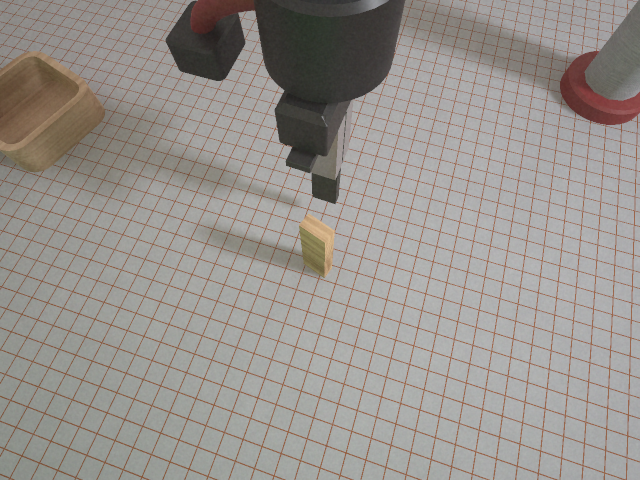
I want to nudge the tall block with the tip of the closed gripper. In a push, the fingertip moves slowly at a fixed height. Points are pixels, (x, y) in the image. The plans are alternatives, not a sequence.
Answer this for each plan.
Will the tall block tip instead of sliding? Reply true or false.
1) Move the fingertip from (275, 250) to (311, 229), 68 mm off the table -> true
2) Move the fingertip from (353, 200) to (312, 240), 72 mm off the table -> true
